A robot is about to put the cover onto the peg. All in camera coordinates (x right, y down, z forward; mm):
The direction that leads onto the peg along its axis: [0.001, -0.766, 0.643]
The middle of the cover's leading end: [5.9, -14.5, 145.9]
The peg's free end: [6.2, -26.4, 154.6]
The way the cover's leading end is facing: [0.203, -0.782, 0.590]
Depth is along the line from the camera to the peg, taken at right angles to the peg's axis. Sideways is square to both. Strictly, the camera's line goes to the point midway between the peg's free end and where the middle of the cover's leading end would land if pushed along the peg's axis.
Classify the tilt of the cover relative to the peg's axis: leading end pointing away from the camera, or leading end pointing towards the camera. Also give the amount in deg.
towards, 2 degrees

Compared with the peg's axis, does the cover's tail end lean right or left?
left

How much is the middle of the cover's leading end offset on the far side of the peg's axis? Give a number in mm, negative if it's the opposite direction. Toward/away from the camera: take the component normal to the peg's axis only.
+1
